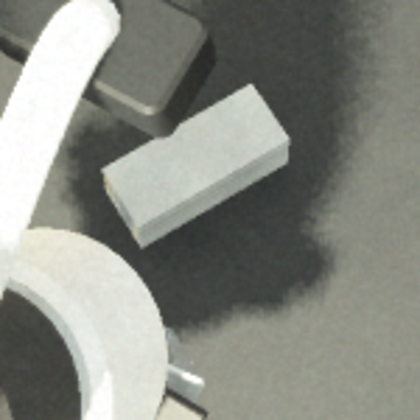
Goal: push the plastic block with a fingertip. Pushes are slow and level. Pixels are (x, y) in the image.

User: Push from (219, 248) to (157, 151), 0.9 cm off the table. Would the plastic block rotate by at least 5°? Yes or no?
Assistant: Yes
